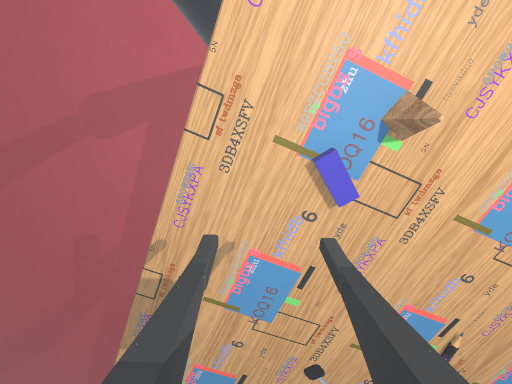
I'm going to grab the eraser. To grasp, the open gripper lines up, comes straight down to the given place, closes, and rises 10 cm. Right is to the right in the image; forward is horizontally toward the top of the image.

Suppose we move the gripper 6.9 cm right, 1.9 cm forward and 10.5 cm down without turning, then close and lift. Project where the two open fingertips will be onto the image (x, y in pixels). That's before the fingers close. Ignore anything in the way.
(302, 167) and (361, 169)

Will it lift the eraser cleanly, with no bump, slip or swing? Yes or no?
Yes
